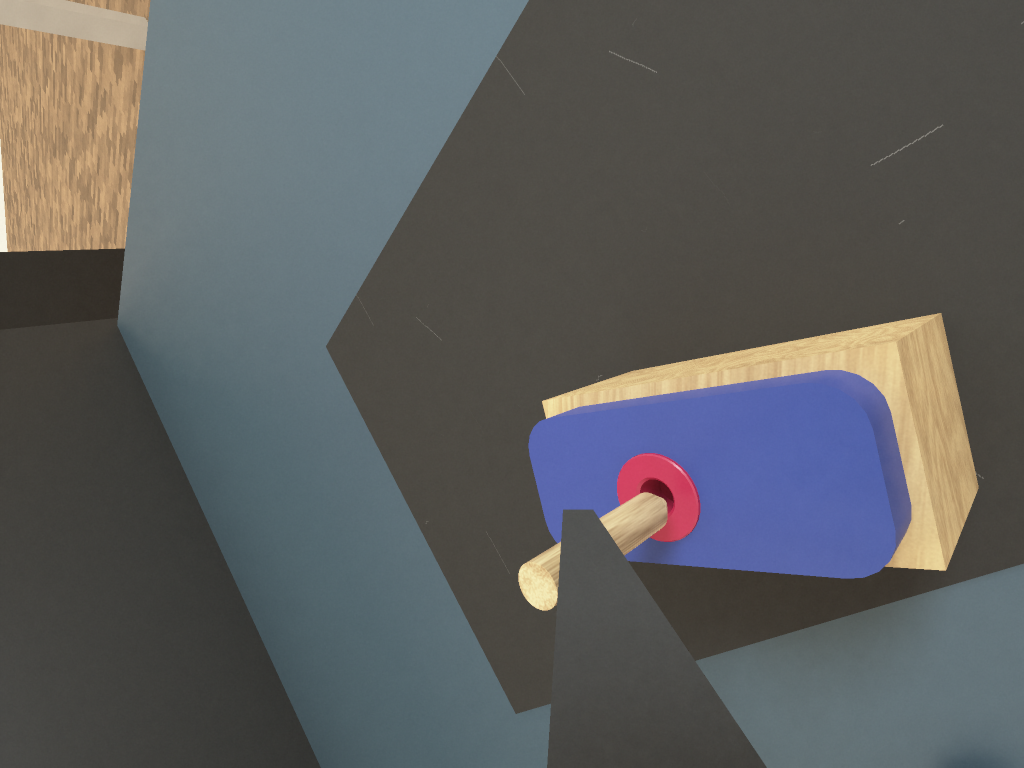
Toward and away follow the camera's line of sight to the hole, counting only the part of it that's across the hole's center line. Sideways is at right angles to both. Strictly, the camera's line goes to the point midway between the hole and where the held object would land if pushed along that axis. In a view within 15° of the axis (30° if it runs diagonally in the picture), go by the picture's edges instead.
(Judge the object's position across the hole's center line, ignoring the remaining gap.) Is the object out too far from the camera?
No
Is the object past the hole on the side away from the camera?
No
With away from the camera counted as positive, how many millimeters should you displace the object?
5.4 mm
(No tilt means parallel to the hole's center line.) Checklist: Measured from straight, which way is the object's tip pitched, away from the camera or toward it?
The tip is pitched 2.0° away from the camera.
